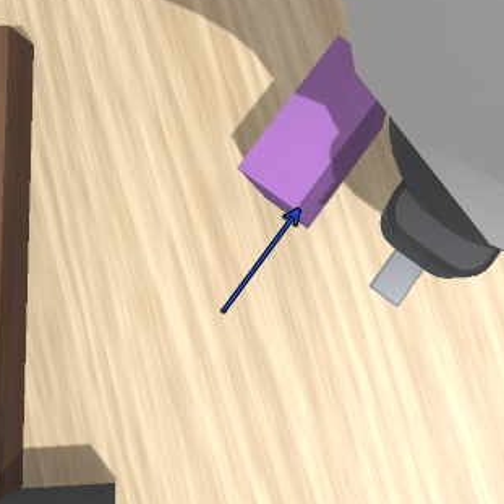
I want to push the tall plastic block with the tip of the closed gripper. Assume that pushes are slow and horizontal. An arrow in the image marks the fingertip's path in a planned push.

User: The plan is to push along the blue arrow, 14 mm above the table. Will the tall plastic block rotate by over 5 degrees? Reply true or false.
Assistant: false
